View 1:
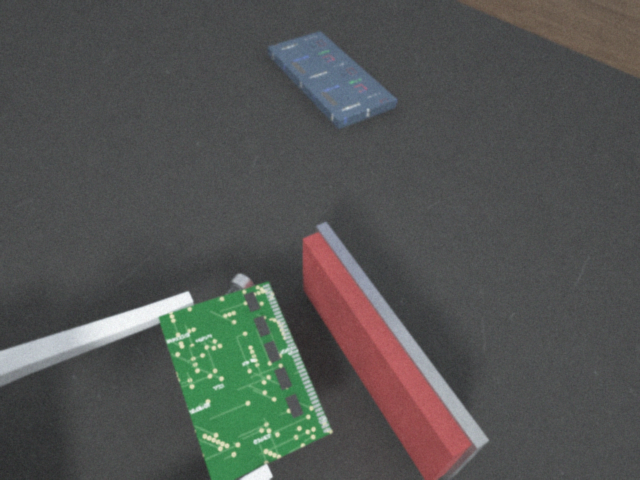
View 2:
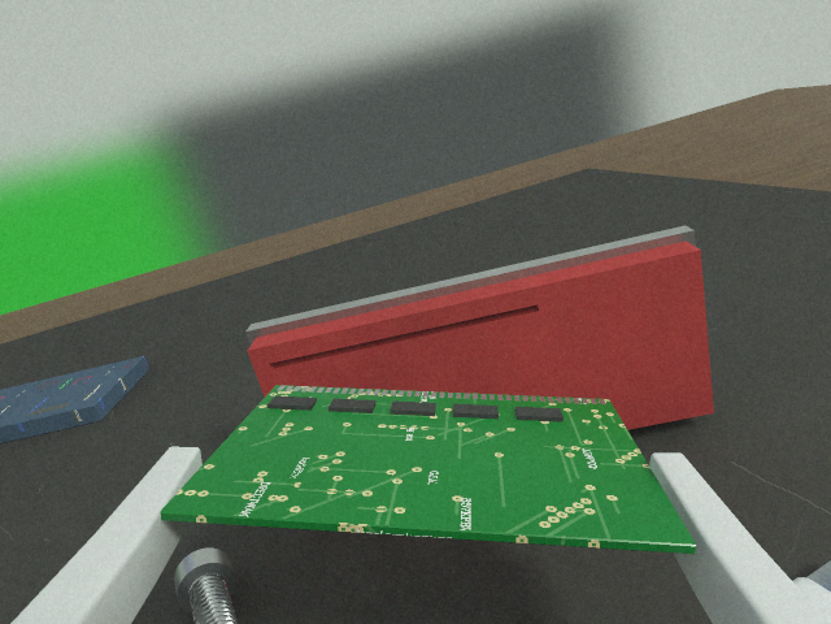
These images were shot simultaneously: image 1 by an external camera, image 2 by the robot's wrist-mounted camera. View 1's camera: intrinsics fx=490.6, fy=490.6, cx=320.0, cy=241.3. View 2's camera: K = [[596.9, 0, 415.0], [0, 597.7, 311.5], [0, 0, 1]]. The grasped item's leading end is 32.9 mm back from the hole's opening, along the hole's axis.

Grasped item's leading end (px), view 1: (298, 352)
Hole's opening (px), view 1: (344, 306)
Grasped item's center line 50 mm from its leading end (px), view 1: (201, 390)
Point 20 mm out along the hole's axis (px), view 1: (311, 323)
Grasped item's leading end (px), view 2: (438, 394)
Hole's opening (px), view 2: (401, 337)
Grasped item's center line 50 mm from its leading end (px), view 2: (421, 503)
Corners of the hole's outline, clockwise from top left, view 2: (274, 362), (532, 305), (533, 312), (276, 368)
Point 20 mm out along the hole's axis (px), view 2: (398, 366)
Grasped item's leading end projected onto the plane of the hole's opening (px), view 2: (436, 341)
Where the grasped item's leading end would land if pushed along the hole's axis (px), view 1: (353, 324)

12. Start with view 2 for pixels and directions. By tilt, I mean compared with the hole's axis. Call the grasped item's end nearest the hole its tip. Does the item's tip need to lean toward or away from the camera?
It needs to lean toward the camera.

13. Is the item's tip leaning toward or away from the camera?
It's leaning away from the camera.

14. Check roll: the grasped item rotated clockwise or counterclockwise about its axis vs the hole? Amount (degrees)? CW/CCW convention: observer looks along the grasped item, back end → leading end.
Clockwise, 14 degrees

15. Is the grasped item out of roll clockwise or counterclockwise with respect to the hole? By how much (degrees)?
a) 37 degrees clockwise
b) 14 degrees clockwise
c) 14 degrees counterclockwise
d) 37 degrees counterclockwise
b

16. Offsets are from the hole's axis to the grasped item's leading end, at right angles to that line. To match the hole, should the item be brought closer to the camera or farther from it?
Closer

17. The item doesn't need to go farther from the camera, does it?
No, it doesn't.

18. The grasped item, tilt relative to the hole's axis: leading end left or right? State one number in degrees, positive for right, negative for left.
+4

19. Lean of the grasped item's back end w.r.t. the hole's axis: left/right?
Left
